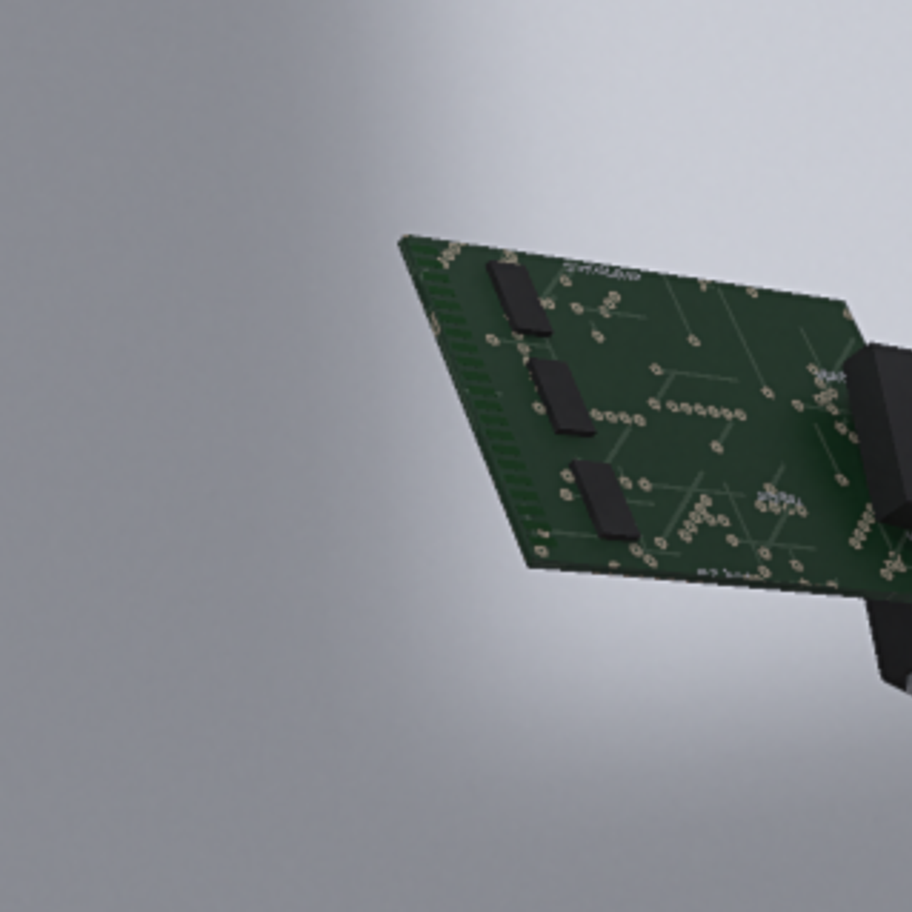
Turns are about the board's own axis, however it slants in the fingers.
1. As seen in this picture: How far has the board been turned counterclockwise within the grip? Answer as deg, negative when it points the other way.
9
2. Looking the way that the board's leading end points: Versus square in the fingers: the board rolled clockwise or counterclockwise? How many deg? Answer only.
9° clockwise
